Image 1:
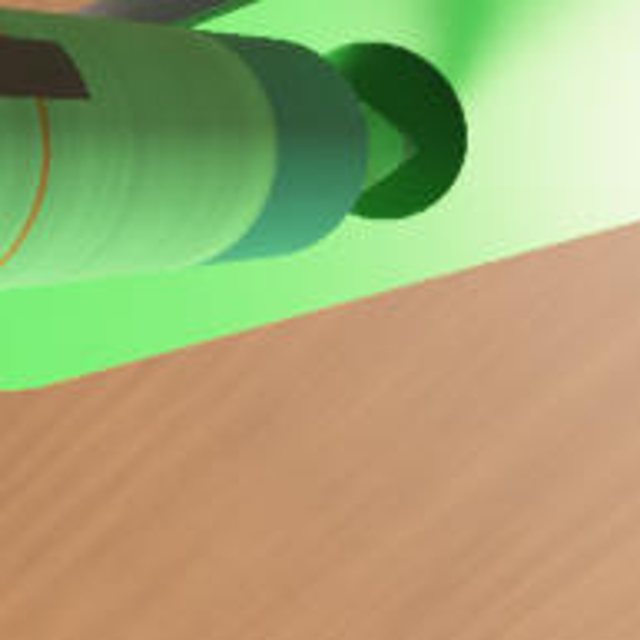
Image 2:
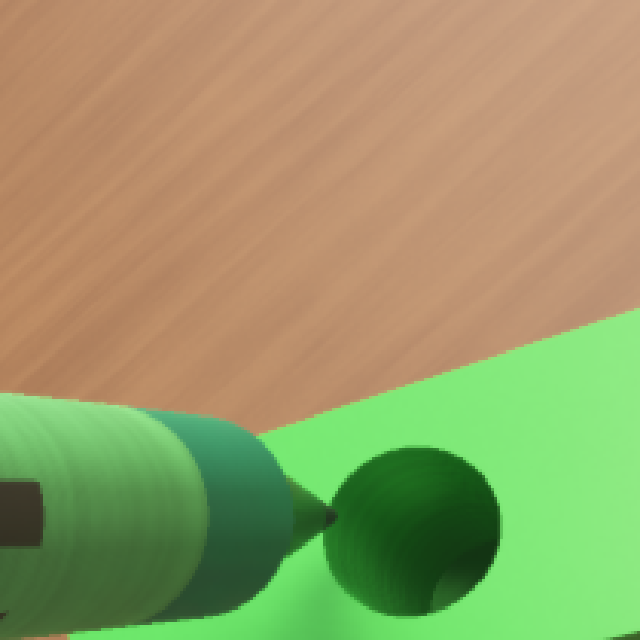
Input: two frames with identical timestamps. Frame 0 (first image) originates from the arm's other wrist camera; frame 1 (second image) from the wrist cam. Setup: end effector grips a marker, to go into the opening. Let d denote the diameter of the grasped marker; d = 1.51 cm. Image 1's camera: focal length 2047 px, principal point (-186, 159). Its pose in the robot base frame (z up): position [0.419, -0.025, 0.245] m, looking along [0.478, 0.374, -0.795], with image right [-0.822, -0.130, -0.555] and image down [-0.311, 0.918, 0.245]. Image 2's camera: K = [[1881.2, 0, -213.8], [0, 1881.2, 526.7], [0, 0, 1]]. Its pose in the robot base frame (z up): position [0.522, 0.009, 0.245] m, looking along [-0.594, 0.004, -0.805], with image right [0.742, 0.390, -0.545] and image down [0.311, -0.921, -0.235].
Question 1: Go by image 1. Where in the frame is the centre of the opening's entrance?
(375, 131)
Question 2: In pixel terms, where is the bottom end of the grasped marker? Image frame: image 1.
(407, 147)
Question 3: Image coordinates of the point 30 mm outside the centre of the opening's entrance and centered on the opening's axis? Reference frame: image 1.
(236, 228)
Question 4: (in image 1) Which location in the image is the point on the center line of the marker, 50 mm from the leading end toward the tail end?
(136, 147)
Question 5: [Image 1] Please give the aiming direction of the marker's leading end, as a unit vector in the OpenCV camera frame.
[0.57, -0.01, 0.82]
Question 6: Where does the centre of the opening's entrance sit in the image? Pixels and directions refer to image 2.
(410, 530)
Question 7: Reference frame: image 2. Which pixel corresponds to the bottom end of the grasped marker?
(329, 516)
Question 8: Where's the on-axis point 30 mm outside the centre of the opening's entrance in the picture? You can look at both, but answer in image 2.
(300, 439)
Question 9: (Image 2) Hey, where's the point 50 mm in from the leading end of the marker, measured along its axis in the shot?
(79, 516)
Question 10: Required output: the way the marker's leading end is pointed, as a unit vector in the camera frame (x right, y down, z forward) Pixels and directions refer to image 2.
[0.57, -0.01, 0.82]
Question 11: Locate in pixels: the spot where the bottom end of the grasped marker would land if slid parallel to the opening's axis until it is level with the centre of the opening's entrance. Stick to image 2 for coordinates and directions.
(352, 534)
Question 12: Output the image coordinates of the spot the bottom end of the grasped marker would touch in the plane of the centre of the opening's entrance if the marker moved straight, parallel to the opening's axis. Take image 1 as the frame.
(434, 127)
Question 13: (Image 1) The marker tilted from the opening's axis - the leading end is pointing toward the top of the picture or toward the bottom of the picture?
Down
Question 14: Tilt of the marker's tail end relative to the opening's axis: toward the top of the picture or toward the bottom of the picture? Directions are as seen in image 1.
Up
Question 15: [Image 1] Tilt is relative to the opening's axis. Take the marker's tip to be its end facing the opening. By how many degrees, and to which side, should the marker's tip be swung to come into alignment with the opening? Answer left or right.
1.9 degrees, left
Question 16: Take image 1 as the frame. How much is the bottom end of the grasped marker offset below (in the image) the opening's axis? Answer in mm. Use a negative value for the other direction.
-1
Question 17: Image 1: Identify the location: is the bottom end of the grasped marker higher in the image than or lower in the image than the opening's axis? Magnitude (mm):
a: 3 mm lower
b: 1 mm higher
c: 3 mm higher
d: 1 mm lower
b
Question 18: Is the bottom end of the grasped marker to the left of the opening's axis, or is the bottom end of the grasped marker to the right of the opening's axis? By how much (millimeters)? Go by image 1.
Right, 5 mm
